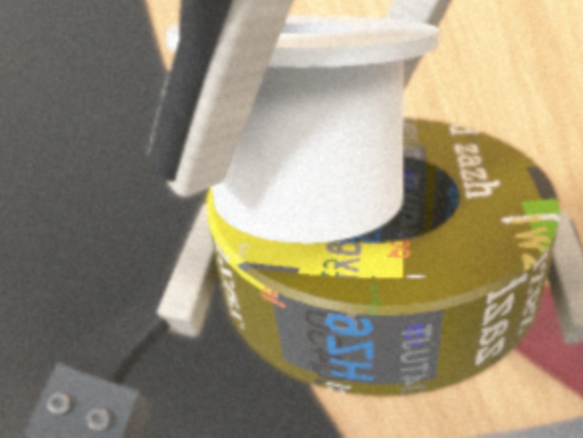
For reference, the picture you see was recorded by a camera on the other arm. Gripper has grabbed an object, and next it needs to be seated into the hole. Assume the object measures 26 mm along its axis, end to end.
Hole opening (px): (375, 191)
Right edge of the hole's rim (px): (458, 186)
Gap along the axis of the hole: 11.3 mm
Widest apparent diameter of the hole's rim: 169 px
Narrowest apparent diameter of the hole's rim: 90 px
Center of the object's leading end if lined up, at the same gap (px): (375, 141)

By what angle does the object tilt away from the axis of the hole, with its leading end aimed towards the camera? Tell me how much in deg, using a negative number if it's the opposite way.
8
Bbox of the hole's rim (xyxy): [291, 152, 460, 243]
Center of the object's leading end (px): (308, 195)
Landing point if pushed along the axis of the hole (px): (312, 250)
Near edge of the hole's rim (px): (382, 243)
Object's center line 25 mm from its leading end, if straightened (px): (300, 38)
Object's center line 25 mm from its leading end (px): (303, 33)

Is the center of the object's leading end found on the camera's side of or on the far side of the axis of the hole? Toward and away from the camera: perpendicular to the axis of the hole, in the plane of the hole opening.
Camera's side

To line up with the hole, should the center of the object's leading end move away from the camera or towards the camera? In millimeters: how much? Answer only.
Away, 17.8 mm
